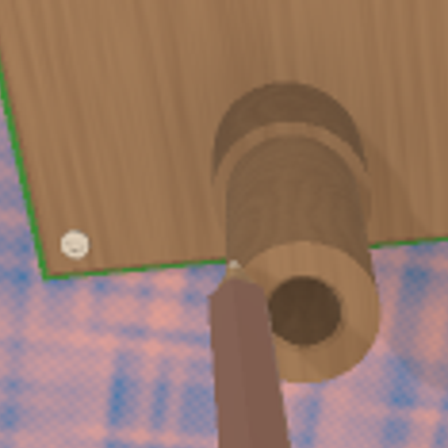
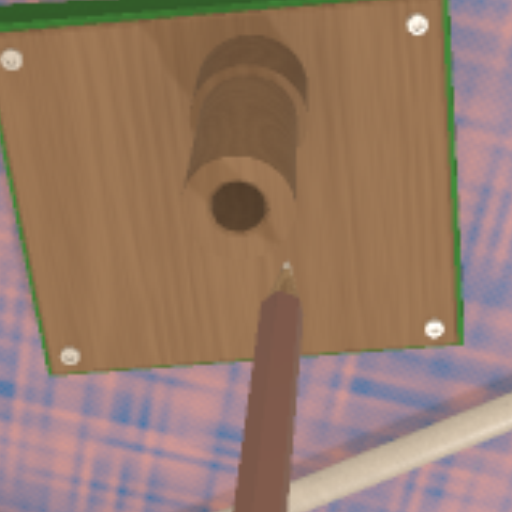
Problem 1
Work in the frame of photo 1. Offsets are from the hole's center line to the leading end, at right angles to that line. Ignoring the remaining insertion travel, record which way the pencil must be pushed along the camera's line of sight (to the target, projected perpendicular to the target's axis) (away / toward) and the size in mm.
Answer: Away, 8.8 mm
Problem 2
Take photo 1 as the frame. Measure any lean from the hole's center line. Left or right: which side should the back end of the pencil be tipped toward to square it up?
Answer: Left
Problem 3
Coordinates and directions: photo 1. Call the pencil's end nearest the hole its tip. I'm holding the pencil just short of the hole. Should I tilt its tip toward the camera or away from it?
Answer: Toward the camera.
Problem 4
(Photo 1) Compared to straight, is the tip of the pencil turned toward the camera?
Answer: No
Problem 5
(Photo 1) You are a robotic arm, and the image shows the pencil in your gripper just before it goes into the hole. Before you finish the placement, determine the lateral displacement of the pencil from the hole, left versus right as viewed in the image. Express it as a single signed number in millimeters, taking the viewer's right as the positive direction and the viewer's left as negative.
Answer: -8.5 mm
